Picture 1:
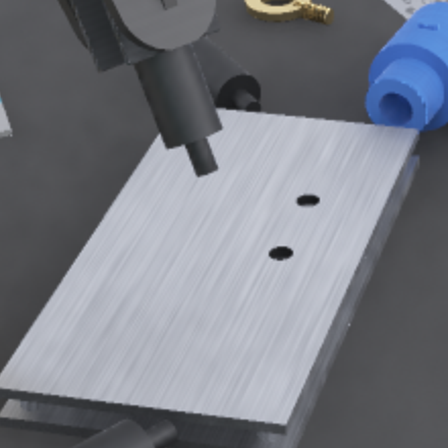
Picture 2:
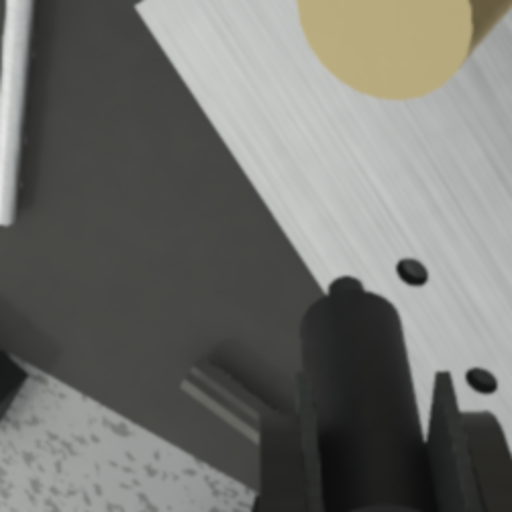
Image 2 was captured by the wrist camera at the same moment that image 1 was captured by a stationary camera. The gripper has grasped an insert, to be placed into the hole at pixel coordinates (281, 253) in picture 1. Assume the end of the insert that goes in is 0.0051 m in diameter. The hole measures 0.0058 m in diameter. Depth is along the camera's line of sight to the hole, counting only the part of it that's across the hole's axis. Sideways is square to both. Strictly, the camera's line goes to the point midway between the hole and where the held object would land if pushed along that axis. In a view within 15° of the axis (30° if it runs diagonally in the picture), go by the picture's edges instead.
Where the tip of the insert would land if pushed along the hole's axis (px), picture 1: [218, 281]
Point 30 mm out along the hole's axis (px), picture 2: [336, 389]
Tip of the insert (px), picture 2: [345, 289]
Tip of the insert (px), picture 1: [207, 173]
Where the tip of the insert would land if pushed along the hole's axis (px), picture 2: [420, 184]
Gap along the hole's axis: 28.5 mm
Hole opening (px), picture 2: [412, 272]
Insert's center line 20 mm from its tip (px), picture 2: [359, 397]
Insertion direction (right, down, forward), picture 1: [0.00, 0.80, 0.60]
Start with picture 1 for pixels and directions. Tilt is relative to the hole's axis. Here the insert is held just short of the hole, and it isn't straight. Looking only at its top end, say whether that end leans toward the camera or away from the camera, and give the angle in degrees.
Away from the camera, 24.6°
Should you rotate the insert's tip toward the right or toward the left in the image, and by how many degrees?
Toward the left, 15.5°
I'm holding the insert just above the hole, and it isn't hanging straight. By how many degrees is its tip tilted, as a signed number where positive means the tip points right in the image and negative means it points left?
15.5°
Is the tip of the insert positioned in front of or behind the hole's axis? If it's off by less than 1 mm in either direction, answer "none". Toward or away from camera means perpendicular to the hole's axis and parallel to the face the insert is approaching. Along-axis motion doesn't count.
In front
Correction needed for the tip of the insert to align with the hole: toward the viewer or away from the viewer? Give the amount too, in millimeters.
Away, 9.4 mm
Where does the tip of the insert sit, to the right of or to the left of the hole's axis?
Left
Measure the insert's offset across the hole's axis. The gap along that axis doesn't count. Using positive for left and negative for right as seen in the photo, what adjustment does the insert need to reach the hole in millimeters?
-14.6 mm
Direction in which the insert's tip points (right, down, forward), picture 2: [-0.03, -0.55, 0.83]
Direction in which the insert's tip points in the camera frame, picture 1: [0.32, 0.92, 0.24]
